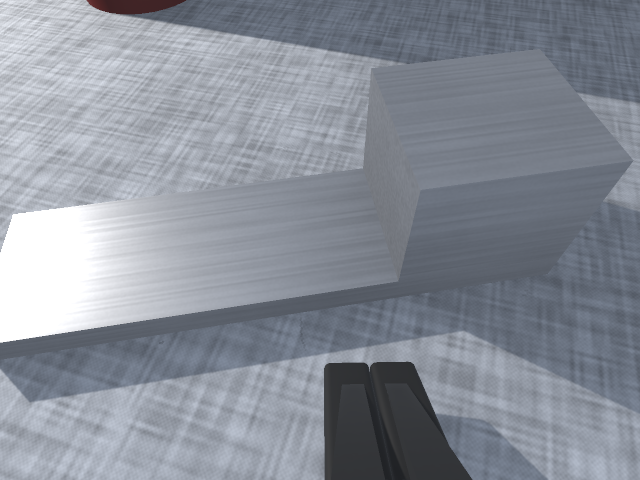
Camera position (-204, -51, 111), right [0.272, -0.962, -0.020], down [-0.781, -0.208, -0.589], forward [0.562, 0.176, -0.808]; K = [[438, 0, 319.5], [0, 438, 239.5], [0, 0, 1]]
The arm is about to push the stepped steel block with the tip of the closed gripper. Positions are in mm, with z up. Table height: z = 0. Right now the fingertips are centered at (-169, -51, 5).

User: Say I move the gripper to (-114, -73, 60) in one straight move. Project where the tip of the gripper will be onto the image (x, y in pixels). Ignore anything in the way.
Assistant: (555, 63)

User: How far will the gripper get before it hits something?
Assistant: About 39 mm

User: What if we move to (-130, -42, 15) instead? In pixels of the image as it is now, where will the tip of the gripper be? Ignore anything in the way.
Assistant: (368, 228)

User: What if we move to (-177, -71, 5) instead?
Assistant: (450, 446)
